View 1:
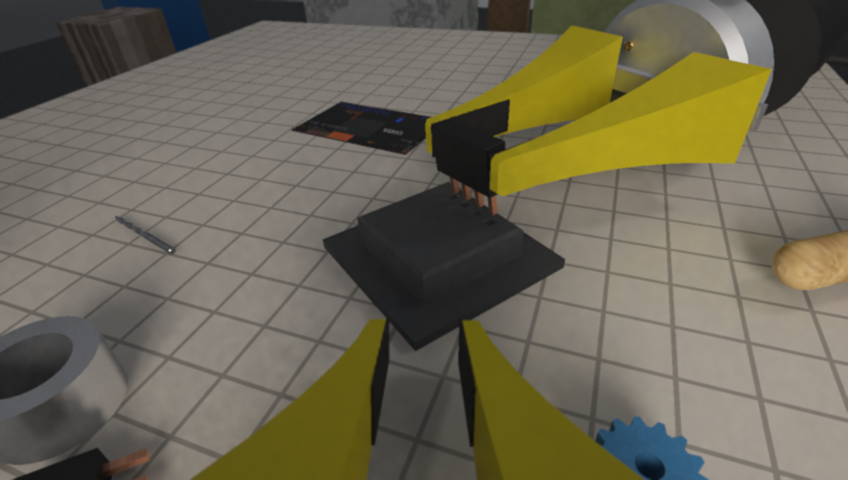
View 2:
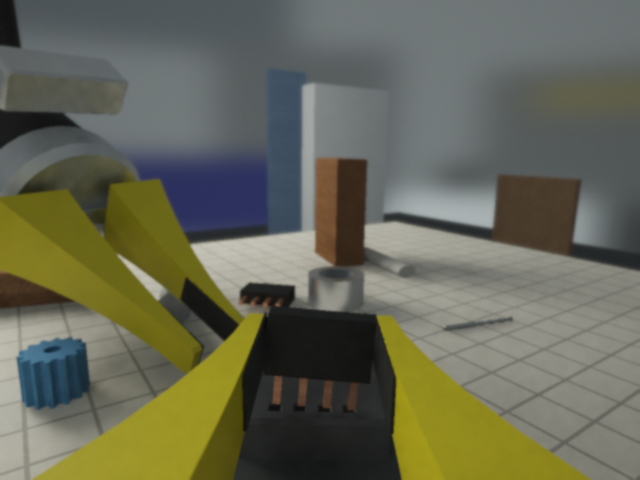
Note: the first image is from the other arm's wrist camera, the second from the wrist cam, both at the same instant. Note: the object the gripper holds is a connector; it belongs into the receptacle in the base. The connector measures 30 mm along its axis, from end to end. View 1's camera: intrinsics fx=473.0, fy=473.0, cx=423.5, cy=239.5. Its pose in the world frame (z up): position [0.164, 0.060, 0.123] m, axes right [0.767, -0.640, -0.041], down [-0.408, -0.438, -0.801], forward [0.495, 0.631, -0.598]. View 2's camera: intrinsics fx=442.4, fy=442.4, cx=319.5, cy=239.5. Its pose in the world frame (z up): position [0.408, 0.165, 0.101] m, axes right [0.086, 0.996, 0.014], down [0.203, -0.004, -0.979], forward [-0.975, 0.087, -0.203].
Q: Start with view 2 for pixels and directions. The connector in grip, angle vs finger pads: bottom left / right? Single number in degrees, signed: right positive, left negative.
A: -4

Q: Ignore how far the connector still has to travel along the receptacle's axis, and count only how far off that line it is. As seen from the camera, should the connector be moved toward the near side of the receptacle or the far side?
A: far

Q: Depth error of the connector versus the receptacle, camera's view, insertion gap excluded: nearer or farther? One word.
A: nearer

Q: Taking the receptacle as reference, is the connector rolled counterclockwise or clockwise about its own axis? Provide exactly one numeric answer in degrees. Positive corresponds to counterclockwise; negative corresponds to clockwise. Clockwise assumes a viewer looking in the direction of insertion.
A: 0

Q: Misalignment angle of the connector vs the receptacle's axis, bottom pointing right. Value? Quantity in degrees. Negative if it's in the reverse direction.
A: -4

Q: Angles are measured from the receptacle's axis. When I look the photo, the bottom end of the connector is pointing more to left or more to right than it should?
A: left

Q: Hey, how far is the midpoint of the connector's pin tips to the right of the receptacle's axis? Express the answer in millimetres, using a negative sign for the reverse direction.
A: 1

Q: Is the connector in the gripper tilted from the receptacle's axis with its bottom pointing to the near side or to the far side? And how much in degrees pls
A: near side, 6 degrees

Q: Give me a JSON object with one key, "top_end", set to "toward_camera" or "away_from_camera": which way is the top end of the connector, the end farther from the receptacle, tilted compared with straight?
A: {"top_end": "away_from_camera"}

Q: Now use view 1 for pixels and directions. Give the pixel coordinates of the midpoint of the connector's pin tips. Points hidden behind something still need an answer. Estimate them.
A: (473, 201)

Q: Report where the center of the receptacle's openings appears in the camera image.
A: (471, 208)

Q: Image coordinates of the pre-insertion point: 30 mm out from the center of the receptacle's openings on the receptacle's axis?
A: (472, 139)

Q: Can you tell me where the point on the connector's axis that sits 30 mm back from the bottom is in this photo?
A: (465, 133)

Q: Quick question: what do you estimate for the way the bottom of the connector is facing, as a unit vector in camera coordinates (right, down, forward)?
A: [0.16, 0.79, 0.59]

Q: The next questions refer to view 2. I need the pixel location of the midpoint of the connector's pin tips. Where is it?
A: (314, 405)

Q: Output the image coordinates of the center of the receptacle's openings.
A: (312, 407)

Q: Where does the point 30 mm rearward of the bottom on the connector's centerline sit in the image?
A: (322, 313)

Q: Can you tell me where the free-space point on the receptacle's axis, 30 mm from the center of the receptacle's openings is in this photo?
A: (313, 320)

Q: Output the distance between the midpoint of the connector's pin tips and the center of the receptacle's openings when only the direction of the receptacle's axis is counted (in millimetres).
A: 2 mm

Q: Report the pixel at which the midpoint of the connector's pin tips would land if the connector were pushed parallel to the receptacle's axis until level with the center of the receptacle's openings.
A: (313, 411)

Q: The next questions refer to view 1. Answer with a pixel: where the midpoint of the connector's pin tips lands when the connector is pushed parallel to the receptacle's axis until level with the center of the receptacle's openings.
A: (473, 206)
